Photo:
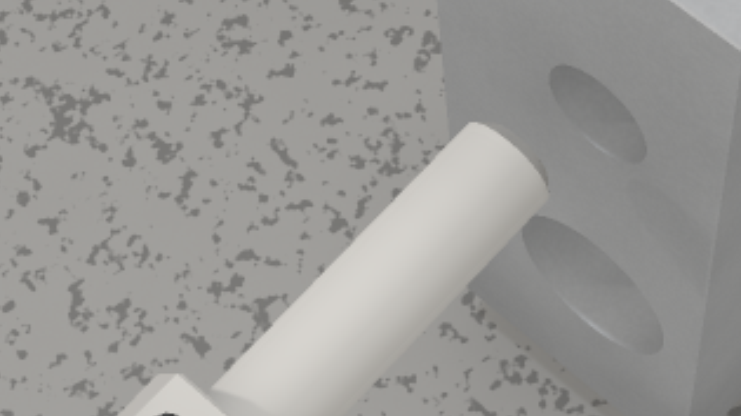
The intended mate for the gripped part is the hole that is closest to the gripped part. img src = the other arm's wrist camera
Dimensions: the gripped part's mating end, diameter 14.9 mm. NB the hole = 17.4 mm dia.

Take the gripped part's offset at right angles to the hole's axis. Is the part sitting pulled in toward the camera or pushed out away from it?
Pushed out away from the camera, 3.7 mm.
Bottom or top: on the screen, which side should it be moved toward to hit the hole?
bottom
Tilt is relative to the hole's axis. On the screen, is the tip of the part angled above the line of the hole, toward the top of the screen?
Yes
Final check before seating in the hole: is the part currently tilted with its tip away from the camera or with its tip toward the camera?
It is tilted with its tip 3° toward the camera.
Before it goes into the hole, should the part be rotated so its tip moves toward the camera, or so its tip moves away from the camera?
It should be rotated so its tip moves away from the camera.
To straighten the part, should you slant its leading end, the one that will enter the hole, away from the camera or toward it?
away
